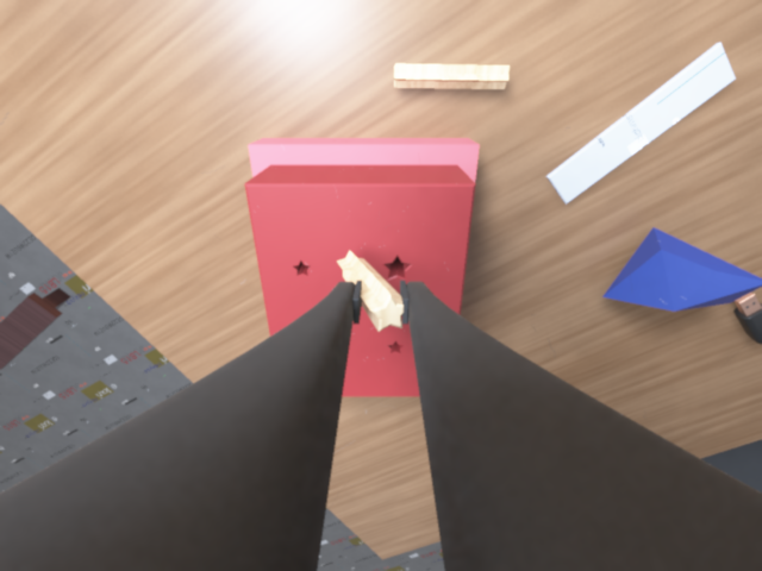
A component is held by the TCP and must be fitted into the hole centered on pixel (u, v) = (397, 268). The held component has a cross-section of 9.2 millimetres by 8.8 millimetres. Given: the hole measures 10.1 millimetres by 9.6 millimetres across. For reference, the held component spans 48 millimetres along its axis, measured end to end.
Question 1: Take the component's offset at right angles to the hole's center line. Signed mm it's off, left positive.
17 mm

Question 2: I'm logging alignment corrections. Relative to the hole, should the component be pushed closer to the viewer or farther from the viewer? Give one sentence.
It should be pushed farther from the viewer.

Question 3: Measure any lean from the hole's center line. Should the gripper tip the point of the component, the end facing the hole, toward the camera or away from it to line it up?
Toward the camera

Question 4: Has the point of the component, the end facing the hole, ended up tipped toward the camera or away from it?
Away from it

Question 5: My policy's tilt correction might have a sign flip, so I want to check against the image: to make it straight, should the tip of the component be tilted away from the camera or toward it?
The tip should be tilted toward the camera.

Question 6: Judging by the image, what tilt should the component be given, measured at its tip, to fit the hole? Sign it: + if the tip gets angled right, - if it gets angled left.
15°

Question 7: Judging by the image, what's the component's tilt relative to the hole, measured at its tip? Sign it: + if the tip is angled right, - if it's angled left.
-15°
